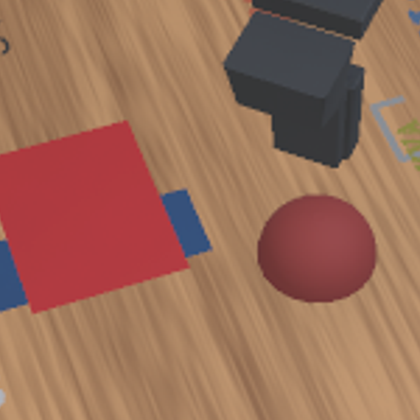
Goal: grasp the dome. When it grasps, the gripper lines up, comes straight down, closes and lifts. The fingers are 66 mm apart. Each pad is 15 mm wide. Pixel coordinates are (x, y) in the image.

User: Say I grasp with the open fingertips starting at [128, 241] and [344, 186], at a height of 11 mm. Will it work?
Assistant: No
